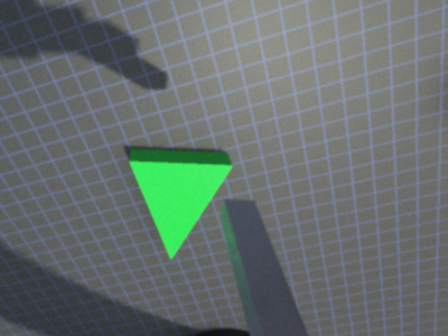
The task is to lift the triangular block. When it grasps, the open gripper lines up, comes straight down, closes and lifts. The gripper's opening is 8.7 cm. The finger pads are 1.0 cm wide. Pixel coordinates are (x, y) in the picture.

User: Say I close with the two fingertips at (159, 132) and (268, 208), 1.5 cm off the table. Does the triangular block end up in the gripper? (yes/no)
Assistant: no
